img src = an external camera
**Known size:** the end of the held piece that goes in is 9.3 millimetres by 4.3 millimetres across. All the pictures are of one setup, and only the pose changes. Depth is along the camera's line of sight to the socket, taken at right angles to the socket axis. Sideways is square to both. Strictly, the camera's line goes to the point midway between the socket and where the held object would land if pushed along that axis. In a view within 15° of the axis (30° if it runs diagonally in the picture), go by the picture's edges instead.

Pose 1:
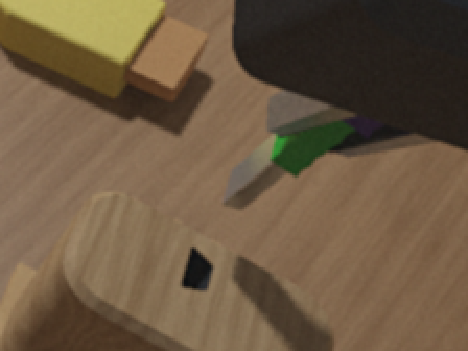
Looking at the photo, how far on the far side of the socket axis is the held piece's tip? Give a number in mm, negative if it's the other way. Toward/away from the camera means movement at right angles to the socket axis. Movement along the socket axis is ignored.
12.3
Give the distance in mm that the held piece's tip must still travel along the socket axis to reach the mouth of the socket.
9.1 mm

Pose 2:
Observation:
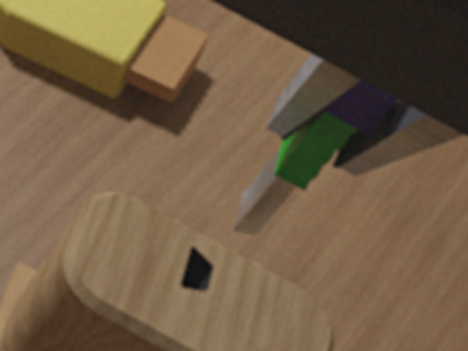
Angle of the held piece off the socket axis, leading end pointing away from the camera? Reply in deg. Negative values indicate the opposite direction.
-2
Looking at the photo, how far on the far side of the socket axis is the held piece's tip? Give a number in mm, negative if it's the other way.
-1.3
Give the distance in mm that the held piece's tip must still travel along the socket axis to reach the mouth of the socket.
19.4 mm
